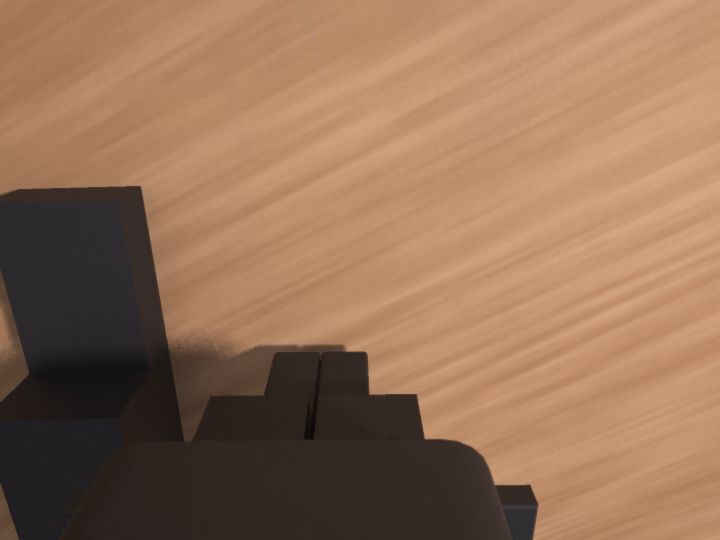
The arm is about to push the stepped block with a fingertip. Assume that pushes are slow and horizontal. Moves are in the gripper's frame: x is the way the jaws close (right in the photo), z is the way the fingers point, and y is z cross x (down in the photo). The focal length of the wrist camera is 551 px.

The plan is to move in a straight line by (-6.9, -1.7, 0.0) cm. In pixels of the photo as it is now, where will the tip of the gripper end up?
(71, 312)

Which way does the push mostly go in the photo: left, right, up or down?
left

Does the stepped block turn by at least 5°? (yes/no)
yes

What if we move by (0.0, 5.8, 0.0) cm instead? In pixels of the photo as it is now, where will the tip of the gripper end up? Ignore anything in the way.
(326, 514)

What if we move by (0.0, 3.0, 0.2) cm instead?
(324, 442)
